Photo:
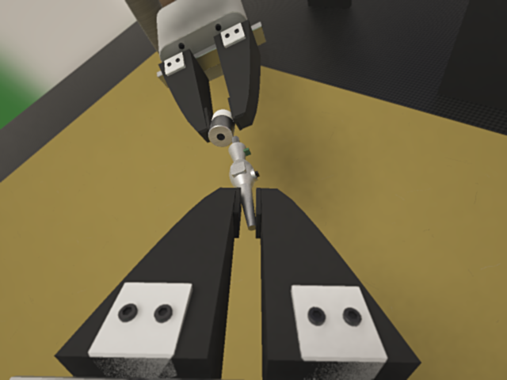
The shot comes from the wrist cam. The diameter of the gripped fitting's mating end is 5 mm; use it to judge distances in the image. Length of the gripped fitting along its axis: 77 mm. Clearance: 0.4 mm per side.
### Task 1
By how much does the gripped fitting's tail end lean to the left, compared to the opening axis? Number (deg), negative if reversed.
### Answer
-9
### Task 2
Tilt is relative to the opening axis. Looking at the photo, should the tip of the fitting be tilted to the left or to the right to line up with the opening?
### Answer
To the right.
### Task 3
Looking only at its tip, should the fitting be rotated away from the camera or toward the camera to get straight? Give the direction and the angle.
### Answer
Toward the camera, 4°
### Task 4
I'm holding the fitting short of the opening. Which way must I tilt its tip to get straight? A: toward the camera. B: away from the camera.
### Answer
A
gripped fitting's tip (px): x=235, y=138
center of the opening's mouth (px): x=220, y=137
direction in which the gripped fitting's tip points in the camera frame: [-0.15, -0.67, 0.73]
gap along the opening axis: 0.6 mm
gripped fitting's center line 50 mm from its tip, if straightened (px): x=229, y=190
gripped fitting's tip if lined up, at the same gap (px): x=220, y=137
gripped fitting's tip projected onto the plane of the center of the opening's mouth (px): x=235, y=138
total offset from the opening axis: 10.0 mm
